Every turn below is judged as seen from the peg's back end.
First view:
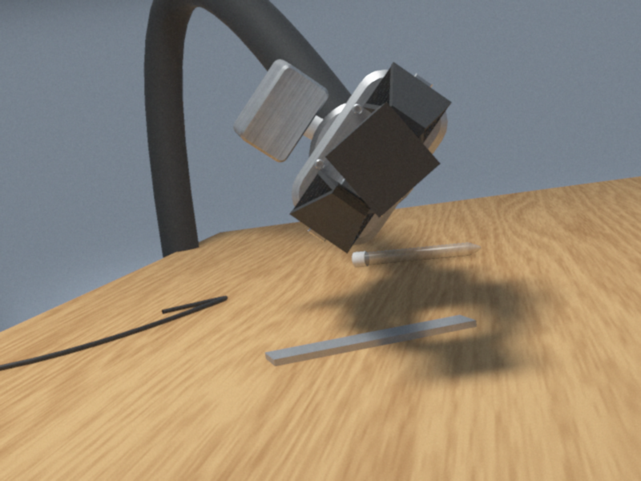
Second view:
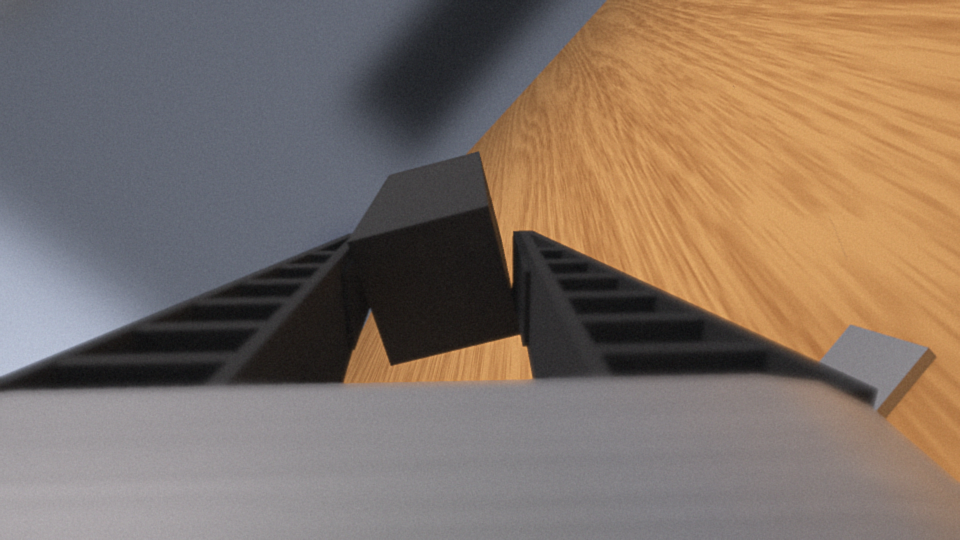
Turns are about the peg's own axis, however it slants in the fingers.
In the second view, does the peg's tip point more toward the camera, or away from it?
Away
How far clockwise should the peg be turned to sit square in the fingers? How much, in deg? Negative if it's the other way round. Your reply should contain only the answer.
14
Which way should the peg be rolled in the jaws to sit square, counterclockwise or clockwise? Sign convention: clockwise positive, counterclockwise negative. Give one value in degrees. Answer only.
14
